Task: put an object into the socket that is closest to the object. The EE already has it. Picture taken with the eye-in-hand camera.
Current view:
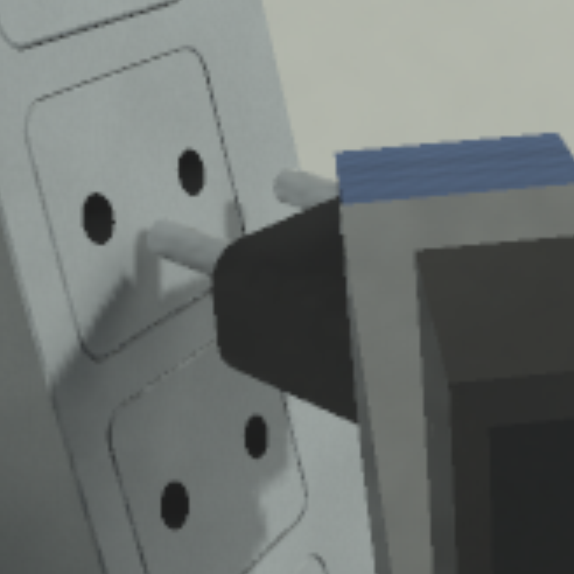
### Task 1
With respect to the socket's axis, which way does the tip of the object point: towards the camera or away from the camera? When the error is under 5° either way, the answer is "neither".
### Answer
away

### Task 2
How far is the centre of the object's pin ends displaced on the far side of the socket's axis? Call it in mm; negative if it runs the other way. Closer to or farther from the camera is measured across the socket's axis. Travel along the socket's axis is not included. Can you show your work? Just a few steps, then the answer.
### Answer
Tip at (224, 209), socket at (147, 194)
Gap along the axis ≈ 5.1 mm
Pushed straight in, it lands at (187, 213)
Its miss has a component of 37.9 px away from the camera
Scale that way ≈ 5.07 px/mm
Offset = 37.9 / 5.07 = 7.5 mm
So: 7.5

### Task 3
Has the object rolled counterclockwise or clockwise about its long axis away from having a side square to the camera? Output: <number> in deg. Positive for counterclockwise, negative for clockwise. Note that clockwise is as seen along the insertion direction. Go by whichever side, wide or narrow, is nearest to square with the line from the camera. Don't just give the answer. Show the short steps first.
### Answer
Across its tip, its midline runs from (222, 192) to (225, 225)
Square to the camera, that would run from (230, 191) to (218, 226)
So it's rolled about 32° counterclockwise
So: 32

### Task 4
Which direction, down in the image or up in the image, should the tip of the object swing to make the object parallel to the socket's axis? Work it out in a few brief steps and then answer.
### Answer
Tip at (224, 209)
10 mm back along its center line: (283, 229)
If it were straight, that would be at (299, 200)
The difference has a component of 26.6 px down in the image
At about 9.08 px/mm, that's 26.6 / 9.08 = 2.9 mm
Its tail end leans asin(2.9 / 10) = 17° that way, so its tip points up in the image
So: down

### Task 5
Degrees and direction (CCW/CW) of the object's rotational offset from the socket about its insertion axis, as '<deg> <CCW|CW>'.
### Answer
3 CCW

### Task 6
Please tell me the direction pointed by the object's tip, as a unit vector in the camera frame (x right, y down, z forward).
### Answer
[-0.69, -0.26, 0.68]

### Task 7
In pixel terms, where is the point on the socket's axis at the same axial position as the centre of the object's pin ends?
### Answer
(184, 189)
